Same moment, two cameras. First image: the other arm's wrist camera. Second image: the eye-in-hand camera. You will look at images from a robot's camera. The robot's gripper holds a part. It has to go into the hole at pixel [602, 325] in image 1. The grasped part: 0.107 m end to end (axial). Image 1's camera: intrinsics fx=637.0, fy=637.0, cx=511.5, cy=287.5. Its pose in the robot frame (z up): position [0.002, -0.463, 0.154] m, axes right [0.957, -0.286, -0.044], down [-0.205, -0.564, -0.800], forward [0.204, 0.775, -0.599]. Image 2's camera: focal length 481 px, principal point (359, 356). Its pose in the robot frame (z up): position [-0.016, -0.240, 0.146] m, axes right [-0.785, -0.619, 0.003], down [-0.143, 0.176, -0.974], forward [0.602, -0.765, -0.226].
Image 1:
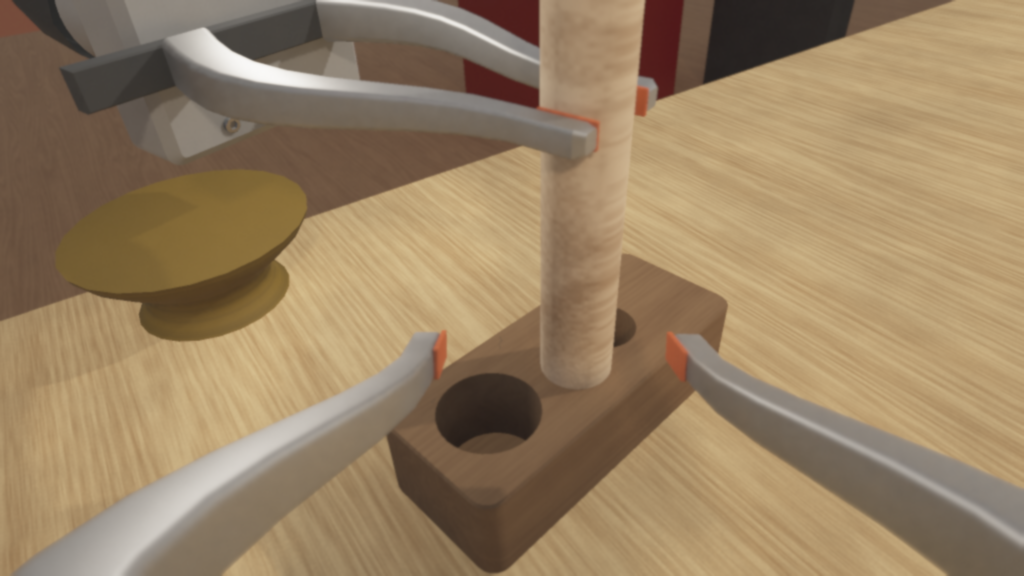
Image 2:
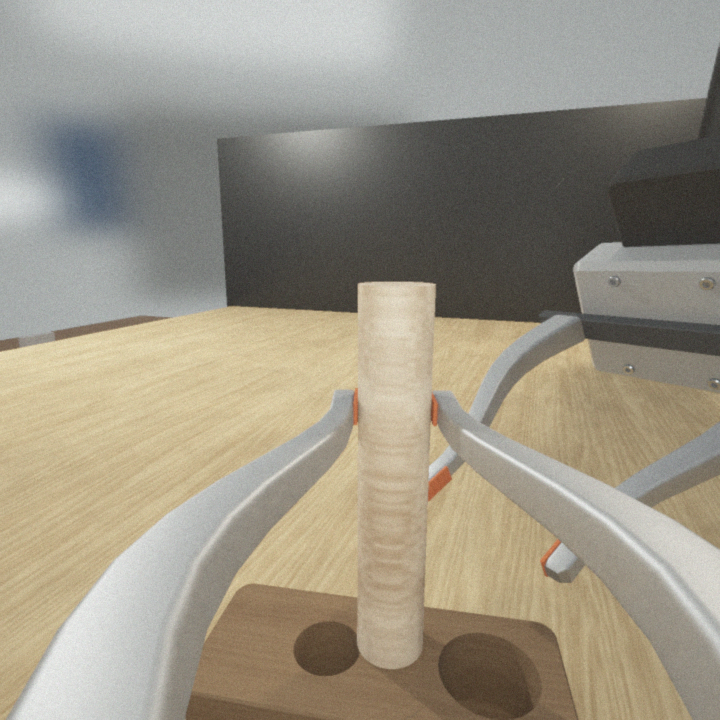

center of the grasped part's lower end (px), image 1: (575, 363)
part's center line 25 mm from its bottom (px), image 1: (578, 293)
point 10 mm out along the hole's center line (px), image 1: (603, 299)
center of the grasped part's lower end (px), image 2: (389, 641)
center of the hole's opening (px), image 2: (327, 646)
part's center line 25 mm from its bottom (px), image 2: (391, 567)
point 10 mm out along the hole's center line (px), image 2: (326, 618)
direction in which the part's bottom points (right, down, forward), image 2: [0.00, 0.98, 0.21]
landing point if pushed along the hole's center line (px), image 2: (389, 642)
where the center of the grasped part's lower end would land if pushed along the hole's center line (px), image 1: (575, 364)
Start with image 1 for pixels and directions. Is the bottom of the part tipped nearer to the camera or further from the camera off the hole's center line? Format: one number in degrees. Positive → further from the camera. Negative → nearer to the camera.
0
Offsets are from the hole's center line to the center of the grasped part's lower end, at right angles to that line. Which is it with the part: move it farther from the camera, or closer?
Move it farther from the camera, 17.3 mm.
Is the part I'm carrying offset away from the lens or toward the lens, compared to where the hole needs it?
It's offset toward the lens.
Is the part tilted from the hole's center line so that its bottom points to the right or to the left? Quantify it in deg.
left, 1 deg
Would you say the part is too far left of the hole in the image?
Yes
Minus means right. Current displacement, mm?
7.3 mm
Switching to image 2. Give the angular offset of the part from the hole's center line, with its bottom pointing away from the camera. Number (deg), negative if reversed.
-1
